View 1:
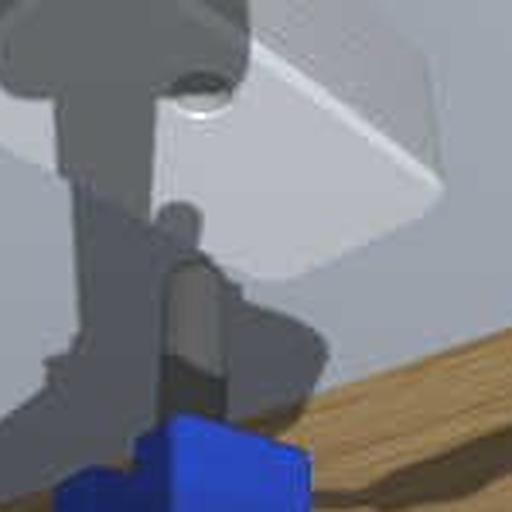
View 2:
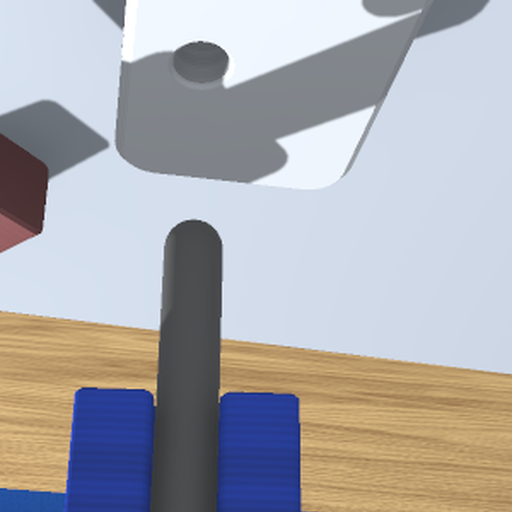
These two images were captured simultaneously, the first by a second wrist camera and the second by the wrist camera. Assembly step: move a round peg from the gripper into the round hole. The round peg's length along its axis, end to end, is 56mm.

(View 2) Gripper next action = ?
It's lined up and straight, so push it straight in.

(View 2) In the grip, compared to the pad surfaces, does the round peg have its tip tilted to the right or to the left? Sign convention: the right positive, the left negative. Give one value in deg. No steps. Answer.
0.0
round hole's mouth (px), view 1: (200, 96)
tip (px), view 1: (196, 264)
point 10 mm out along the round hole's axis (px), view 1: (199, 149)
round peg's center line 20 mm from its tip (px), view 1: (192, 406)
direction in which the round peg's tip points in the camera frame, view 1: [0.03, -0.93, 0.37]
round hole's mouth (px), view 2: (201, 66)
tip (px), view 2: (194, 224)
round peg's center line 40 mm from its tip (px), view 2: (184, 493)
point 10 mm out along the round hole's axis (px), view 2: (199, 118)
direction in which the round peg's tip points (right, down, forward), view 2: [0.04, -0.93, 0.37]
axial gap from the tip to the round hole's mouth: 29 mm
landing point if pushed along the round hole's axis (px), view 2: (200, 66)
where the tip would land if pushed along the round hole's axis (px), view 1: (201, 95)
